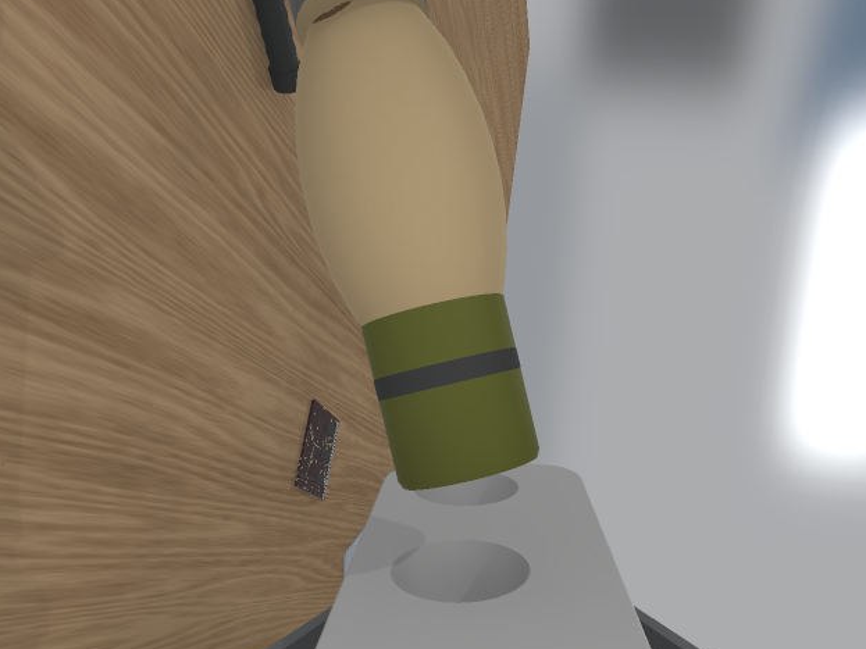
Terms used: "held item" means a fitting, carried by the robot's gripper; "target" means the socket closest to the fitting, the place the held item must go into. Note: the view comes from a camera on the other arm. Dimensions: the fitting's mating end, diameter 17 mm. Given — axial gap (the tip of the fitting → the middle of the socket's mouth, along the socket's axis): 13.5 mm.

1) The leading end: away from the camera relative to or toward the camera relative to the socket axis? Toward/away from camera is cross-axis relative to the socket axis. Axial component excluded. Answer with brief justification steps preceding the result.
Leading end at (470, 471), socket at (460, 568)
Gap along the axis ≈ 13.5 mm
Pushed straight in, it lands at (470, 576)
Its miss has a component of 8.6 px toward the camera
Scale that way ≈ 3.67 px/mm
Offset = 8.6 / 3.67 = 2.3 mm
Answer: Toward
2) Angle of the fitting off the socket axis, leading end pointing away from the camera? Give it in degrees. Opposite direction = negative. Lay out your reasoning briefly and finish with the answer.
If it were straight, the fitting would be seen about 72° from end-on
It's seen about 83° from end-on
Its tail end leans 83 - 72 = 11° away from the camera, so its leading end points toward the camera
Answer: -11
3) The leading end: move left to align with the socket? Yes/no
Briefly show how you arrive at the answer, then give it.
Leading end at (470, 471), socket at (460, 568)
Gap along the axis ≈ 13.5 mm
Pushed straight in, it lands at (470, 576)
Its miss has a component of 10.5 px right
Scale that way ≈ 8.1 px/mm
Offset = 10.5 / 8.1 = 1.3 mm
Answer: Yes
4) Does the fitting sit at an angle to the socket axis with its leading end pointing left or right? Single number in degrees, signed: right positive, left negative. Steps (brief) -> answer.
Leading end at (470, 471)
50 mm back along its center line: (371, 52)
If it were straight, that would be at (468, 6)
The difference has a component of 103.1 px left
At about 9.18 px/mm, that's 103.1 / 9.18 = 11.2 mm
Its tail end leans asin(11.2 / 50) = 13° that way, so its leading end points right
Answer: 13
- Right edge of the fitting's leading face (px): (537, 455)
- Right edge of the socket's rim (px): (529, 567)
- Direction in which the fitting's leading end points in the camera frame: [0.23, 0.97, 0.03]
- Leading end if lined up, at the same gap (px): (459, 465)
